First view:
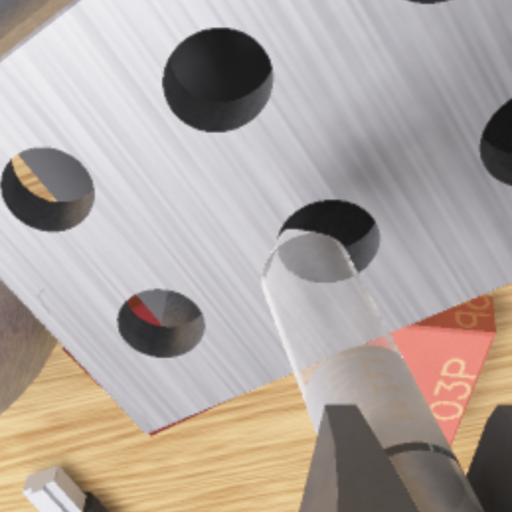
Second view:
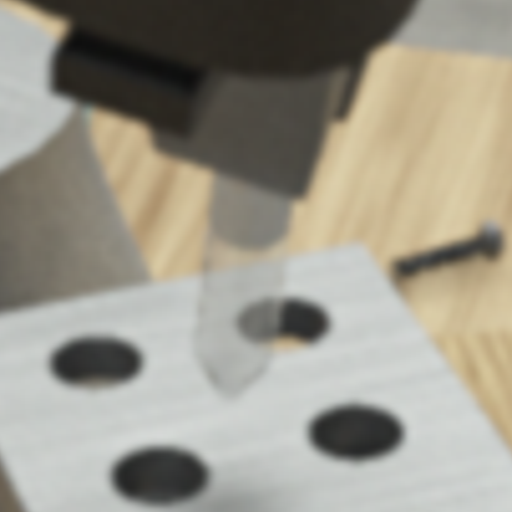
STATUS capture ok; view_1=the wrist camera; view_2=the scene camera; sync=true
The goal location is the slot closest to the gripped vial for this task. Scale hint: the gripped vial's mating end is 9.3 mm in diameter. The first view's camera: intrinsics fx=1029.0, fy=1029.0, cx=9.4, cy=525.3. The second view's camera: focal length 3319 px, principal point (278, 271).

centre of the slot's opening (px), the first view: (327, 242)
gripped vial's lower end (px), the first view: (289, 238)
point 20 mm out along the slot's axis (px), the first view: (322, 351)
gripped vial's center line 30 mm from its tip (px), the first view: (356, 387)
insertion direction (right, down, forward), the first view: [0.21, -0.77, 0.60]
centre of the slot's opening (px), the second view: (159, 475)
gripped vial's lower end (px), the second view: (228, 394)
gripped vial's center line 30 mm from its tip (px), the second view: (249, 221)
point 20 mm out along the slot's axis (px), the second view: (156, 334)
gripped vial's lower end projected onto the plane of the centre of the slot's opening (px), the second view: (229, 461)
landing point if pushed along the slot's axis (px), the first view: (293, 189)

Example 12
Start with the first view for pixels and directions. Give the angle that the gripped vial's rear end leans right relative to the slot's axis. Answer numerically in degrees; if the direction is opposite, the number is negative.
14

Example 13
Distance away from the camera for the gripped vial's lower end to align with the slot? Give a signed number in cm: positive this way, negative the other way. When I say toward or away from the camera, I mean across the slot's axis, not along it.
0.75

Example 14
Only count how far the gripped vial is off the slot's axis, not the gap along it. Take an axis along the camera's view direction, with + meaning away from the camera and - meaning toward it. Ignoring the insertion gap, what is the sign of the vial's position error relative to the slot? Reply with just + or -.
-

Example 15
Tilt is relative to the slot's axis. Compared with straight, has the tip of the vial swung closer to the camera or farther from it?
farther

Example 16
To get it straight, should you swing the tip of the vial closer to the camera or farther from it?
closer

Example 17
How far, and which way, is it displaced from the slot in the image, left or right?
4.4 mm left

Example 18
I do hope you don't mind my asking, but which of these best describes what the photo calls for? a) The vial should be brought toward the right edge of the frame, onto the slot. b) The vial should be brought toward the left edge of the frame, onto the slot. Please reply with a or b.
a
